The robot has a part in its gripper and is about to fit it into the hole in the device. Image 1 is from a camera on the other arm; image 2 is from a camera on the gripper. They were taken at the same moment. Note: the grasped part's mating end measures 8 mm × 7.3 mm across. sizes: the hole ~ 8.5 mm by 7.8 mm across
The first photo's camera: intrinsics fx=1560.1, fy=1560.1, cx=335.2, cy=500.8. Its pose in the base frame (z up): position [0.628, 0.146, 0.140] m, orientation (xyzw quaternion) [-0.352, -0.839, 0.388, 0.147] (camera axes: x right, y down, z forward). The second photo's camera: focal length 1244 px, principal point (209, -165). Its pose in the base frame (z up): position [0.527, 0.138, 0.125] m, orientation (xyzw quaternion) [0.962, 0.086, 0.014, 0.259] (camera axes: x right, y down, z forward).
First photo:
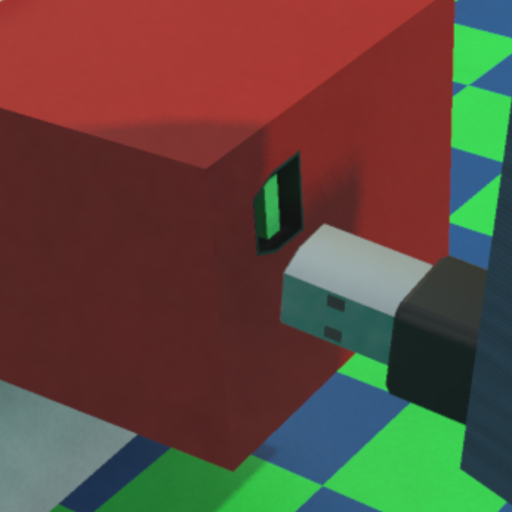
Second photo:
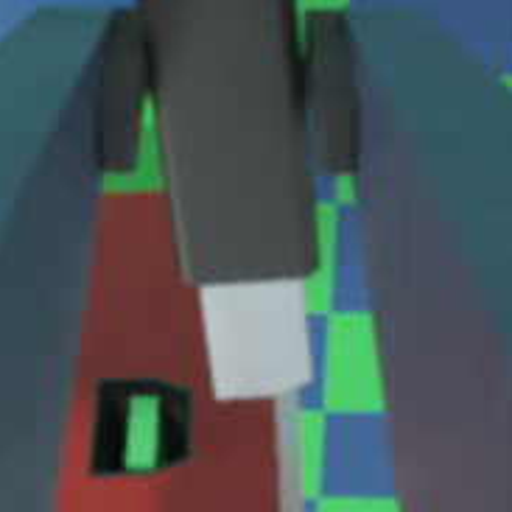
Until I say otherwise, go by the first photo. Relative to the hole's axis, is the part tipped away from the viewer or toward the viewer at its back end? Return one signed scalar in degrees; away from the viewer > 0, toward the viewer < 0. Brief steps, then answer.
If it were straight, the part would be seen about 61° from end-on
It's seen about 68° from end-on
Its back end leans 68 - 61 = 7° away from the viewer, so its tip points toward the viewer
Answer: 7

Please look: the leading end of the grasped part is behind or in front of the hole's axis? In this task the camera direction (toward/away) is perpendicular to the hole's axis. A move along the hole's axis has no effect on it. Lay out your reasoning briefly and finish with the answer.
The first photo: tip at (299, 277), hole at (278, 208)
The second photo: tip at (263, 357), hole at (141, 425)
Let g be the gap along the axis, d the offset away from the first photo's camera, and s the offset downward in the first photo
s ≈ 5.6 mm
In the first photo it looks 3.7 mm out along the axis: 0.87 g + 0.5 d - 0.01 s = 3.7
In the second photo it looks 10.2 mm across the axis (right is positive): -0.68 d + 0.73 s = 10.2
Solving: g = 9.5 mm, d = -9.0 mm
Answer: in front

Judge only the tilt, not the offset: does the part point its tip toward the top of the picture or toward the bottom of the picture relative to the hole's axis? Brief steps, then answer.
Tip at (299, 277)
10 mm back along its center line: (394, 315)
If it were straight, that would be at (392, 307)
The difference has a component of 6.9 px toward the bottom of the picture
At about 11.1 px/mm, that's 6.9 / 11.1 = 0.6 mm
Its back end leans asin(0.6 / 10) = 3° that way, so its tip points toward the top of the picture
Answer: up
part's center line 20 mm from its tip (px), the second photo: (238, 150)
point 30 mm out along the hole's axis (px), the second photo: (107, 162)
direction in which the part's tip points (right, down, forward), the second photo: [0.11, 0.92, 0.39]
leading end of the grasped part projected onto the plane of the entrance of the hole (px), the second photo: (267, 432)
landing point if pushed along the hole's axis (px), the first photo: (217, 250)
